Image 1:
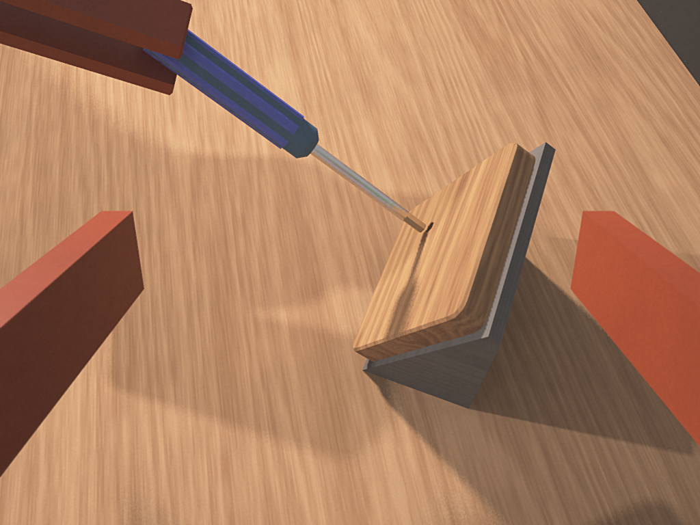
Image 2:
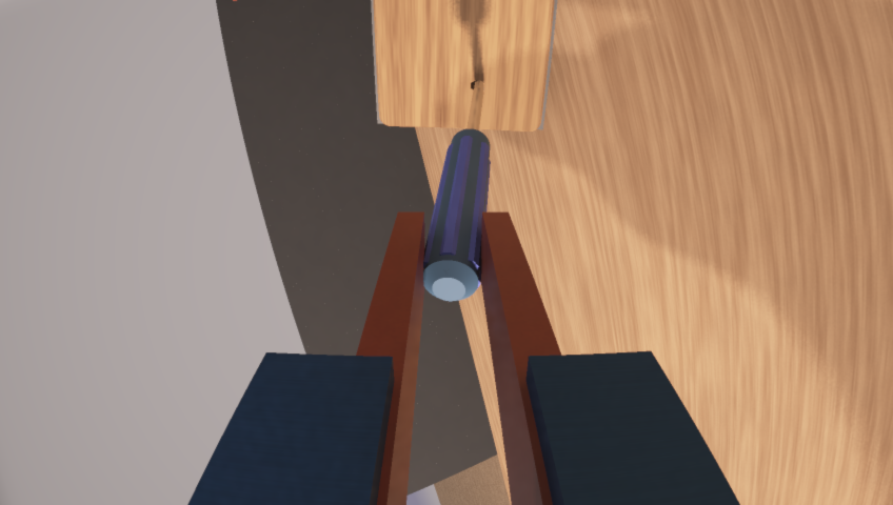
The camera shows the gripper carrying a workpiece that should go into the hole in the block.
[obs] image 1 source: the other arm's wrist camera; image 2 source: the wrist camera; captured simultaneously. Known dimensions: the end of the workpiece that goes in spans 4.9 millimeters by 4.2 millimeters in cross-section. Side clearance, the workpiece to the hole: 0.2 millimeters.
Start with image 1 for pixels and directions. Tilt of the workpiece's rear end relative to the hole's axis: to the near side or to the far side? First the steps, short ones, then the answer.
If it were straight, the workpiece would be seen about 71° from end-on
It's seen about 69° from end-on
Its rear end leans 71 - 69 = 2° to the near side, so its tip points to the far side
So: Near side
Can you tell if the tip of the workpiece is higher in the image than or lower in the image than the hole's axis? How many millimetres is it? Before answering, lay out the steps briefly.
Tip at (422,228), hole at (429,226)
Gap along the axis ≈ 2.0 mm
Pushed straight in, it lands at (426,231)
Its miss has a component of 5.4 px toward the bottom of the picture
Scale that way ≈ 2.34 px/mm
Offset = 5.4 / 2.34 = 2.3 mm
So: Lower, 2.3 mm
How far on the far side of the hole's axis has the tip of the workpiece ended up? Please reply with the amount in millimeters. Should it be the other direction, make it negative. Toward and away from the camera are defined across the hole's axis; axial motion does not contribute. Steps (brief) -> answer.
Image 1: tip at (422,228), hole at (429,226)
Image 2: tip at (479,84), hole at (475,85)
Let g be the gap along the axis, d the offset away from image 1's camera, and s the offset downward in image 1
s ≈ 2.3 mm
In image 1 it looks 2.1 mm out along the axis: 0.94 g + 0.33 d = 2.1
In image 2 it looks 2.0 mm across the axis (right is positive): 0.8 d + 0.61 s = 2.0
Solving: g = 2.0 mm, d = 0.7 mm
So: 0.7
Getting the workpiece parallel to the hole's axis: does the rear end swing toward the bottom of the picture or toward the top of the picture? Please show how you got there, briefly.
Tip at (422,228)
50 mm back along its center line: (329,160)
If it were straight, that would be at (325,164)
The difference has a component of 5.6 px toward the top of the picture
At about 2.48 px/mm, that's 5.6 / 2.48 = 2.3 mm
Its rear end leans asin(2.3 / 50) = 3° that way, so its tip points toward the bottom of the picture
So: Down
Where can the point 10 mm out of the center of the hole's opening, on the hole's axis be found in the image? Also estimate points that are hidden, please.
(411,214)
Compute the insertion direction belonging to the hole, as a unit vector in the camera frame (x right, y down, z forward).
[0.82, 0.51, 0.25]
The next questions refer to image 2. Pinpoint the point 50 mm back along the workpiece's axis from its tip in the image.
(472,132)
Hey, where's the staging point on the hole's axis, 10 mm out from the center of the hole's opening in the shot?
(475,93)
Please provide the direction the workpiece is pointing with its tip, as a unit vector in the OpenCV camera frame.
[0.11, -0.66, 0.75]
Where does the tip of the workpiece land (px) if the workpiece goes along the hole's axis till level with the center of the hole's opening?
(479,83)
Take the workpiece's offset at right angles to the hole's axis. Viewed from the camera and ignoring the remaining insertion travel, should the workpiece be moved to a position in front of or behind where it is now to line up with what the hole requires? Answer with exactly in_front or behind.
behind
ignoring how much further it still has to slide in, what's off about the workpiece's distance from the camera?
it's too close
